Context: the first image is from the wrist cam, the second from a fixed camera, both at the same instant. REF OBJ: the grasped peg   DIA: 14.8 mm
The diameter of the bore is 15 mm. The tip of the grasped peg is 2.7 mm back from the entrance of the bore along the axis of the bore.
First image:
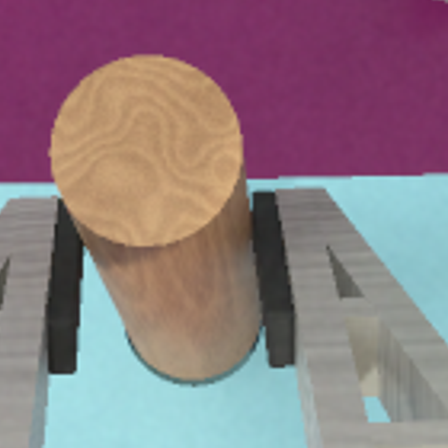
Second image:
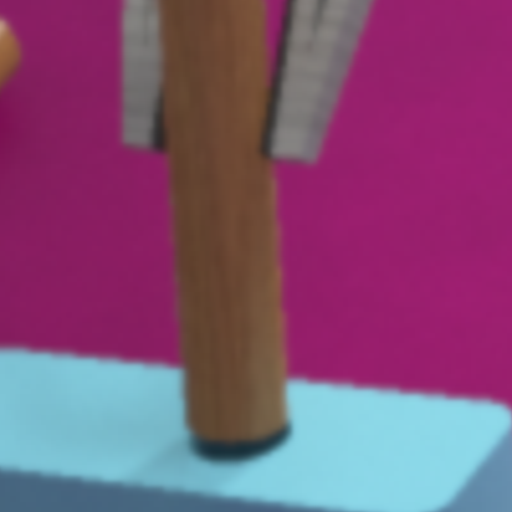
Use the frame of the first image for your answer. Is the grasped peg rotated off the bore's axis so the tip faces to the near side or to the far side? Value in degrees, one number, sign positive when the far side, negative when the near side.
+7.7
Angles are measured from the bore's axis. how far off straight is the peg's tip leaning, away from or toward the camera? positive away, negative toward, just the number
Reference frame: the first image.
+7.7°
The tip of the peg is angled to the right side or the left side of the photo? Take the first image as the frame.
It is angled to the right side.
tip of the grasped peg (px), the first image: x=193, y=307
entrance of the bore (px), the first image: x=193, y=315
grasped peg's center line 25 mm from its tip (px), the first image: x=179, y=262
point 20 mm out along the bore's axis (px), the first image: x=192, y=254
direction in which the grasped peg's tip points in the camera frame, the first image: [0.07, 0.43, 0.90]
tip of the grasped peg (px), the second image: x=236, y=419
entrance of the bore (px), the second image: x=240, y=435
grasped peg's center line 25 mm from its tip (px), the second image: x=226, y=256
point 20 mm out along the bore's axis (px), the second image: x=216, y=312
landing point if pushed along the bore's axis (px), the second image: x=239, y=436
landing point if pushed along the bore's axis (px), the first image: x=193, y=315
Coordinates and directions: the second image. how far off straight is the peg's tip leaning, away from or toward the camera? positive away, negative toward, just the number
-4.6°
